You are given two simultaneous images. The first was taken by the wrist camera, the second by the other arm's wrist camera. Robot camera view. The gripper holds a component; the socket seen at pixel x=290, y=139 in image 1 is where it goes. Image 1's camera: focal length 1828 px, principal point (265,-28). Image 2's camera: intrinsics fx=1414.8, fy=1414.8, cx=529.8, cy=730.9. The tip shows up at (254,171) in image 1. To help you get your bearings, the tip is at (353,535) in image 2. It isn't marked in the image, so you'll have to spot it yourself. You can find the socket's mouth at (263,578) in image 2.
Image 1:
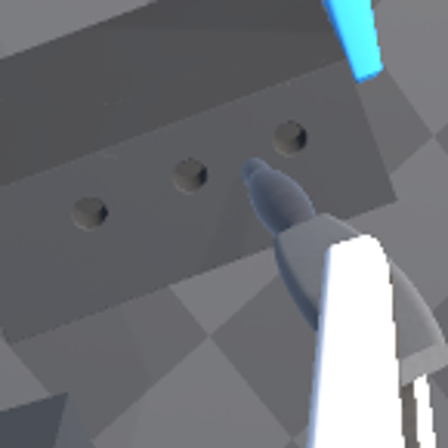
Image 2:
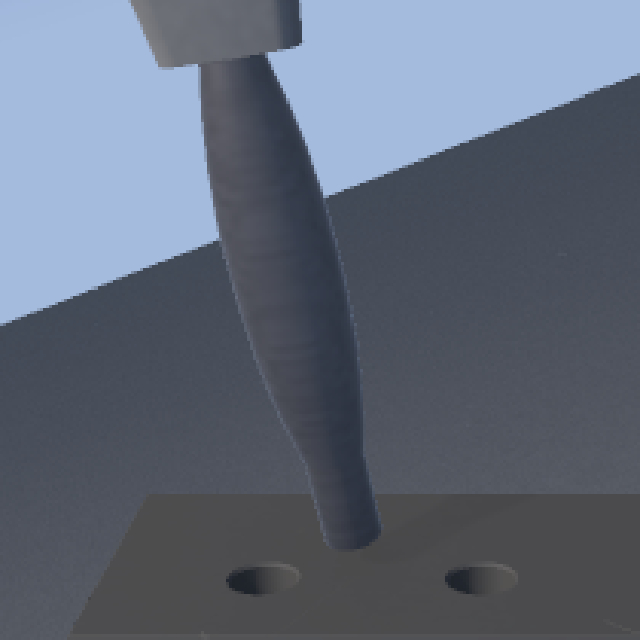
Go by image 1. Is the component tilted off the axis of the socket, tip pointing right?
no
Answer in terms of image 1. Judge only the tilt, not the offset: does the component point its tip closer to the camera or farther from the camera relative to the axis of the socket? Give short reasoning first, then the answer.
If it were straight, the component would be seen about 23° from end-on
It's seen about 18° from end-on
Its tail end leans 23 - 18 = 5° closer to the camera, so its tip points farther from the camera
Answer: farther
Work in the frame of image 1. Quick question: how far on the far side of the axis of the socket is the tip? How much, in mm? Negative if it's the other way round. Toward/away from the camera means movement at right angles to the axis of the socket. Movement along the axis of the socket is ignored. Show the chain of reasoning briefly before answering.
Image 1: tip at (254,171), socket at (290,139)
Image 2: tip at (353,535), socket at (263,578)
Let g be the gap along the axis, d the offset away from image 1's camera, and s the offset to the right in image 1
s ≈ -5.3 mm
In image 1 it looks 2.5 mm out along the axis: 0.38 g + 0.92 d + 0.03 s = 2.5
In image 2 it looks 2.1 mm out along the axis: 0.9 g + 0.42 d + 0.13 s = 2.1
Solving: g = 2.2 mm, d = 2.0 mm
Answer: 2.0
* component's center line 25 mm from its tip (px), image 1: (298,227)
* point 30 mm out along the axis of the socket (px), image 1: (321,240)
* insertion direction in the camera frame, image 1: [-0.10, -0.28, 0.96]
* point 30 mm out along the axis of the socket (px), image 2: (200,29)
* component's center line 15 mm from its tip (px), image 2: (293,297)
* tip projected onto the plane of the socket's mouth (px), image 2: (356,567)
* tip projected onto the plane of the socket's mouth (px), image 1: (252,164)
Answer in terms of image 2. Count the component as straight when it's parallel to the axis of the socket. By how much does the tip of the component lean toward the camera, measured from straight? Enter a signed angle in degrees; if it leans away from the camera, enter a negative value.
-4°
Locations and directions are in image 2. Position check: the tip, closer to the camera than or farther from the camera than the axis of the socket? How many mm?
0.5 mm farther
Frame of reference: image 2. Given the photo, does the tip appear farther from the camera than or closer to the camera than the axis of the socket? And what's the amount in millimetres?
0.5 mm farther
